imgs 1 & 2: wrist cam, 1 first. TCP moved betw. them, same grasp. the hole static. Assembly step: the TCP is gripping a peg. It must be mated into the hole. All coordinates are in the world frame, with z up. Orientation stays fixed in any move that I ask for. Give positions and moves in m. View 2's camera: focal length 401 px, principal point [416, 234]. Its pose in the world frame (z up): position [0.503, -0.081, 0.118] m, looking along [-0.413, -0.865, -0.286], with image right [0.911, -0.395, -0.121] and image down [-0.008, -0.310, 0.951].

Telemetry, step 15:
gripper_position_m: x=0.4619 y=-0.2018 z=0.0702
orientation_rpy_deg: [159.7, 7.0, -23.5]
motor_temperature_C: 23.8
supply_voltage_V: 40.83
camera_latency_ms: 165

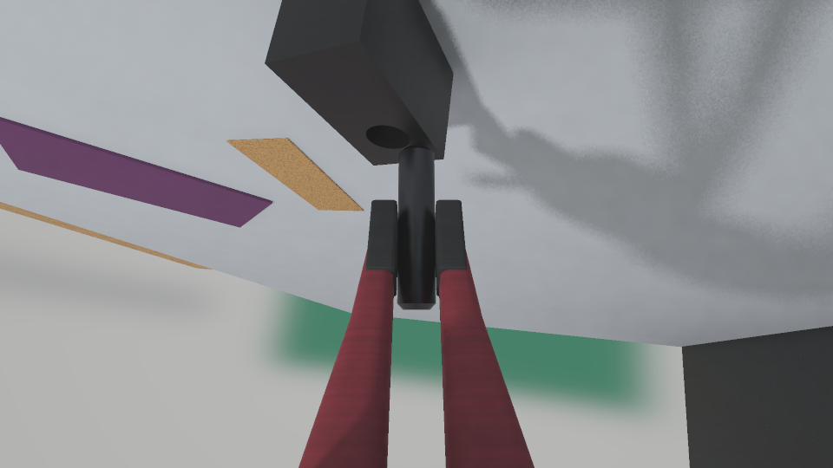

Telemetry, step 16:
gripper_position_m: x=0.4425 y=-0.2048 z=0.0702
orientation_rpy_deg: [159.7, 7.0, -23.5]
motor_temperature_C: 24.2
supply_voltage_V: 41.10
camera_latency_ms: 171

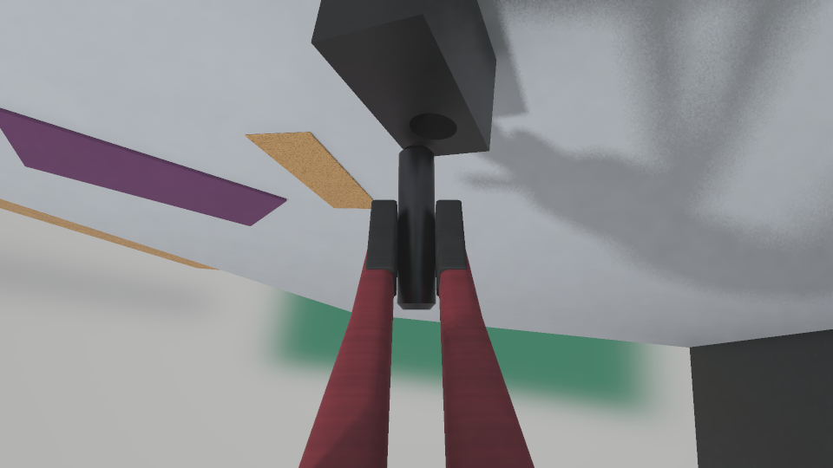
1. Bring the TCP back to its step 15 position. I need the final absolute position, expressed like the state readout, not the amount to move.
x=0.4619 y=-0.2018 z=0.0702
